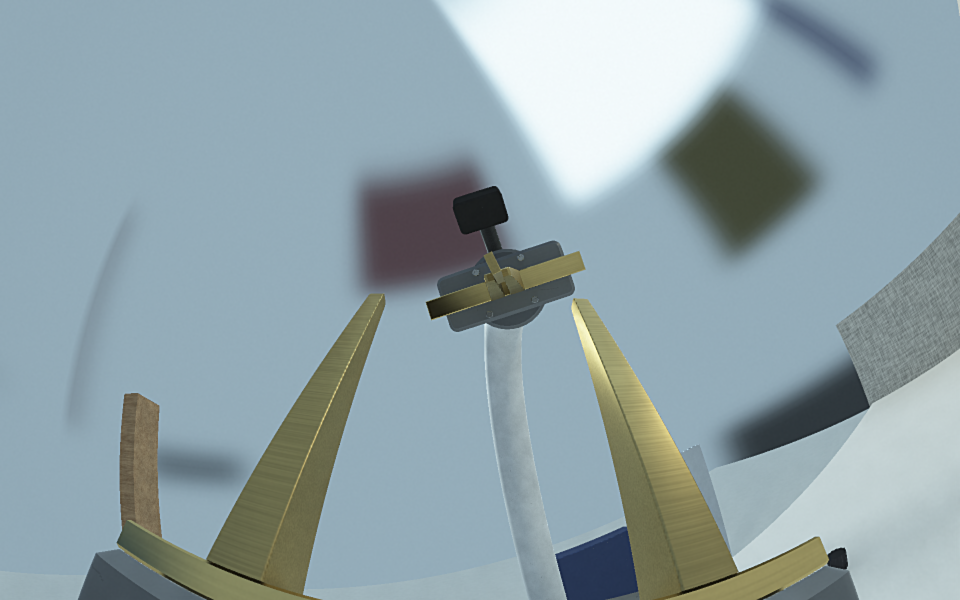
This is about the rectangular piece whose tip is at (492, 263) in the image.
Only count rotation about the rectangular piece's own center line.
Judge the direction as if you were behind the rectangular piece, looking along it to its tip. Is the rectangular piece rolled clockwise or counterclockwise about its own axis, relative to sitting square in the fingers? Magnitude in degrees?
Clockwise, 8°
